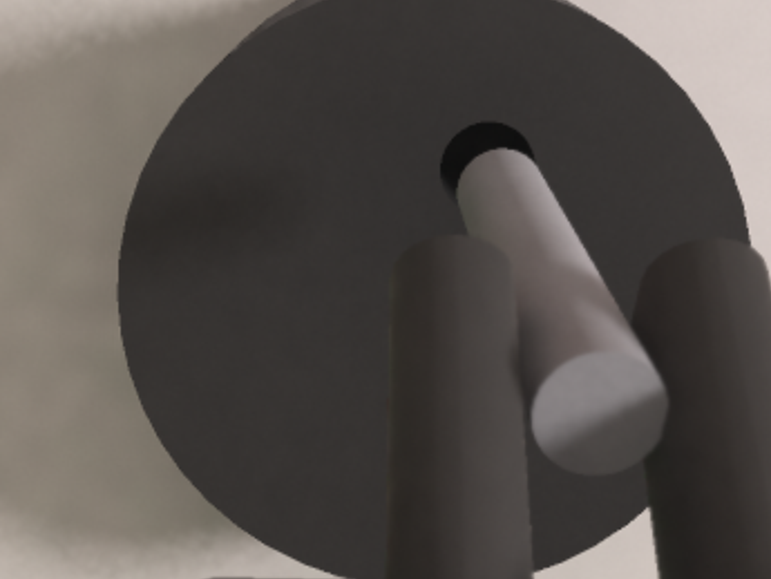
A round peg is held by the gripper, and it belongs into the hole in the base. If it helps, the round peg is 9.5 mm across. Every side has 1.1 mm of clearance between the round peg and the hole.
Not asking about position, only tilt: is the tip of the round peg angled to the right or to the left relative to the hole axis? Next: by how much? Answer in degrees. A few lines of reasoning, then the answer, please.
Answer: Tip at [500, 191]
50 mm back along its center line: [576, 363]
If it were straight, that would be at [550, 330]
The difference has a component of 29.2 px to the right
At about 13.3 px/mm, that's 29.2 / 13.3 = 2.2 mm
Its rear end leans asin(2.2 / 50) = 3° that way, so its tip points to the left
=> 3 deg left
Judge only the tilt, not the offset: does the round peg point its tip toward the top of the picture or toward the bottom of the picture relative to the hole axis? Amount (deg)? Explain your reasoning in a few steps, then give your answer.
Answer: Tip at [500, 191]
50 mm back along its center line: [576, 363]
If it were straight, that would be at [550, 330]
The difference has a component of 32.7 px toward the bottom of the picture
At about 12.59 px/mm, that's 32.7 / 12.59 = 2.6 mm
Its rear end leans asin(2.6 / 50) = 3° that way, so its tip points toward the top of the picture
=> 3 deg up
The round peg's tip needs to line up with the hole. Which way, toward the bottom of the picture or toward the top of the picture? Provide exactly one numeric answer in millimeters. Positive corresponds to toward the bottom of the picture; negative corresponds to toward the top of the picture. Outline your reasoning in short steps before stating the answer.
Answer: Tip at [500, 191], hole at [487, 169]
Gap along the axis ≈ 19.6 mm
Pushed straight in, it lands at [488, 158]
Its miss has a component of 11.1 px toward the top of the picture
Scale that way ≈ 8.09 px/mm
Offset = 11.1 / 8.09 = 1.4 mm
=> 1.4
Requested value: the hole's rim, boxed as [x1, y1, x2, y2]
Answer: [440, 121, 535, 216]
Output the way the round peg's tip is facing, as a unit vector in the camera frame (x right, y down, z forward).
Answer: [0.00, -0.41, 0.91]
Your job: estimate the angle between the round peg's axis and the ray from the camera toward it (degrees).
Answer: 17
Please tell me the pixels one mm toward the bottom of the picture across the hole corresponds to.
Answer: 8.1
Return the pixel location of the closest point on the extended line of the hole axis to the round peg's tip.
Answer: [499, 203]
